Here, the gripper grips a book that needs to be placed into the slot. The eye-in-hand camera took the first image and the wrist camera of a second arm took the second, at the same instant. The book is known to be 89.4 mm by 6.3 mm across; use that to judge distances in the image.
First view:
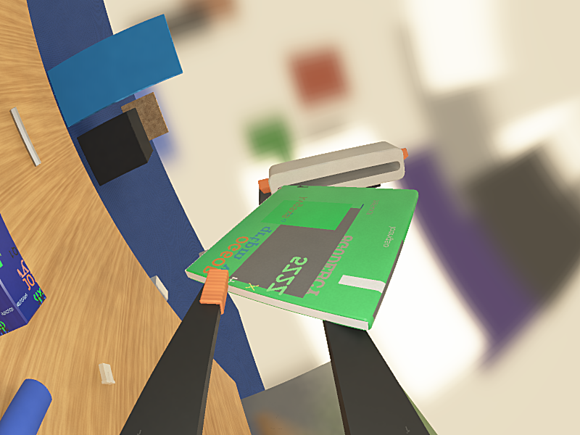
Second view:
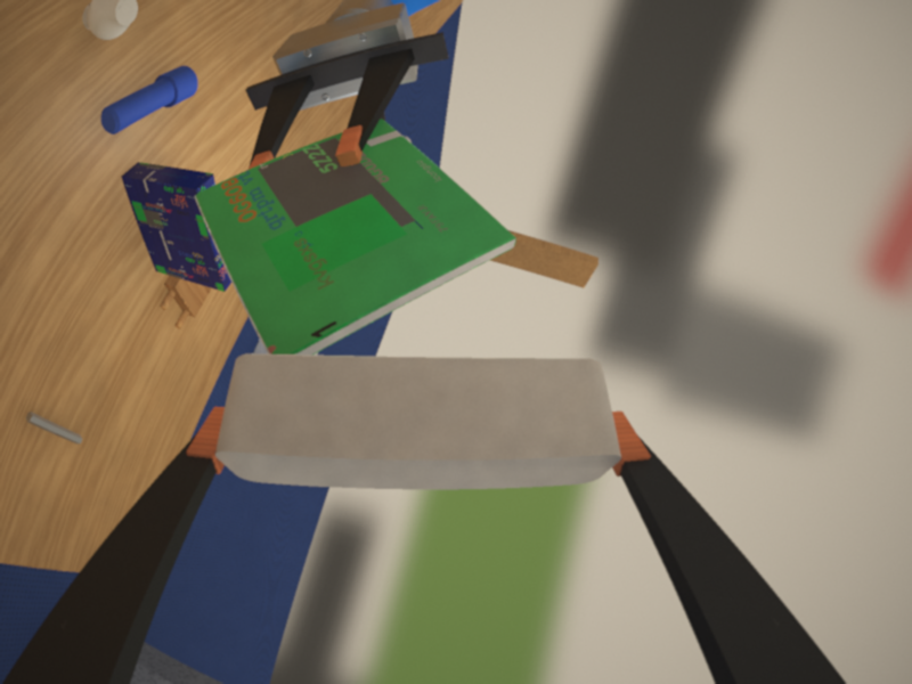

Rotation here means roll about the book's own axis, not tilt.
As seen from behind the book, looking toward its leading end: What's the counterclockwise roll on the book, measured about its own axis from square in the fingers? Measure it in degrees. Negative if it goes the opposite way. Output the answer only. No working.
+18

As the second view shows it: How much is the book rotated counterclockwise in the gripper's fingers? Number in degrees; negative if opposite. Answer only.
-18
